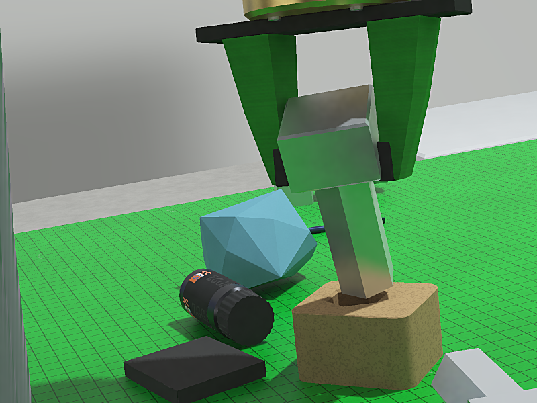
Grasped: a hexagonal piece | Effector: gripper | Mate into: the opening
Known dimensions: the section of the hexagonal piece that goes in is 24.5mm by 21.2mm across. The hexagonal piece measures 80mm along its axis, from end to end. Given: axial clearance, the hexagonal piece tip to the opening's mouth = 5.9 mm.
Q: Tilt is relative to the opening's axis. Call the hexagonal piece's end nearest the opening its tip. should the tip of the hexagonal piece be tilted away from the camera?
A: no
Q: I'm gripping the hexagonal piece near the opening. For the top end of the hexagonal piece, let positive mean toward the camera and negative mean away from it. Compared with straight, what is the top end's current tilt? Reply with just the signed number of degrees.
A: 18
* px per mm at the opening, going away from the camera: 0.7
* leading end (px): (367, 281)
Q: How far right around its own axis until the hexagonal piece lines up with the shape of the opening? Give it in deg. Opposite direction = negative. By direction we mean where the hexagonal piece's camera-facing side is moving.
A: -16
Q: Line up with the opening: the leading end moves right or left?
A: left
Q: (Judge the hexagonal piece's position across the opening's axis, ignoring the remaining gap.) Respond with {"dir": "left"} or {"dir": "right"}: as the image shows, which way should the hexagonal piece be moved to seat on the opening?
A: {"dir": "left"}
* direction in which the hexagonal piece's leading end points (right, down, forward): [0.24, 0.84, 0.48]
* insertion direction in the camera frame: [0.11, 0.97, 0.21]
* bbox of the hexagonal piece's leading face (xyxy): [341, 264, 393, 298]
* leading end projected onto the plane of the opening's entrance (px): (369, 294)
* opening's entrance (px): (355, 296)
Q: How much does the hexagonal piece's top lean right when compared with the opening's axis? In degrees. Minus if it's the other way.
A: -7
